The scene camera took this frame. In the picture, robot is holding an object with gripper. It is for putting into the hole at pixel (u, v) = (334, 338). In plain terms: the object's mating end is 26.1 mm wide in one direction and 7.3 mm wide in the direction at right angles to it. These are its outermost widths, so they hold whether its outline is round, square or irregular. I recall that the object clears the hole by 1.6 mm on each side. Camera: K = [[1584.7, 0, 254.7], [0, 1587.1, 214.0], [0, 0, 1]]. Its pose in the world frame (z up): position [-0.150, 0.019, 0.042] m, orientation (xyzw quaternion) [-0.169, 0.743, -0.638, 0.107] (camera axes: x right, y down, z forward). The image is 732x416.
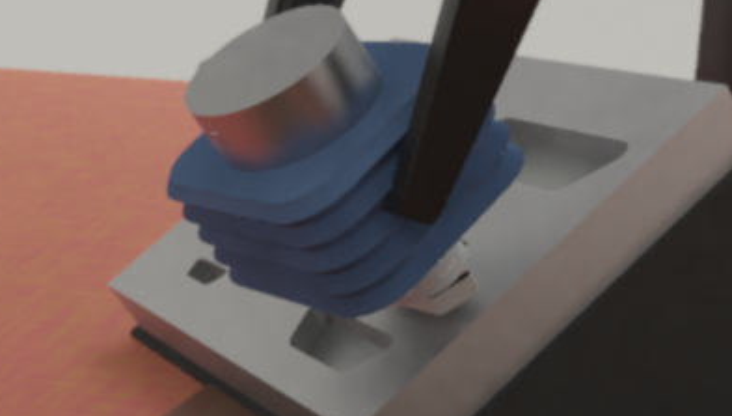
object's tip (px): [421, 293]
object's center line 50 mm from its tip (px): [266, 65]
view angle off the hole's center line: 61°
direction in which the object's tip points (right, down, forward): [0.53, 0.74, 0.41]
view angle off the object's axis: 60°
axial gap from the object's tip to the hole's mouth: 0.16 cm
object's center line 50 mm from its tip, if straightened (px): [267, 62]
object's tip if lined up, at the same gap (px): [330, 331]
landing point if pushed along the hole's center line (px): [426, 299]

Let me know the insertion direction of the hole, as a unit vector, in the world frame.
[-0.43, -0.47, -0.77]

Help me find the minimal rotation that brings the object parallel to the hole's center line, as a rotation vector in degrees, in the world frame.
[1, 0, -1]

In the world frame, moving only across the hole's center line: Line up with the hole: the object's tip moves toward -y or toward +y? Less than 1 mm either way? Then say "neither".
neither

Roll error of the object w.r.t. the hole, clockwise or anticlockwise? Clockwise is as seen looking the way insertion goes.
anticlockwise

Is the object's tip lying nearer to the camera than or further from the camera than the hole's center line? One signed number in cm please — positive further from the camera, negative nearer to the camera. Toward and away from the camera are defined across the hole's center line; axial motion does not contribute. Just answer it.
-0.72

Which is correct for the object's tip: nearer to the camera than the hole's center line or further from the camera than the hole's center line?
nearer

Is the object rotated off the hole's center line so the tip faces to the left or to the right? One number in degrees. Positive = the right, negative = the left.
0

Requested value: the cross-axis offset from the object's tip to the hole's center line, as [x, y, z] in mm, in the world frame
[16.0, 0.4, -9.1]

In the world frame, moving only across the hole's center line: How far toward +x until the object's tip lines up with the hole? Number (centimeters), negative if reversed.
+1.60

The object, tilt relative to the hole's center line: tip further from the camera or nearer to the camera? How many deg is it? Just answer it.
further, 1°
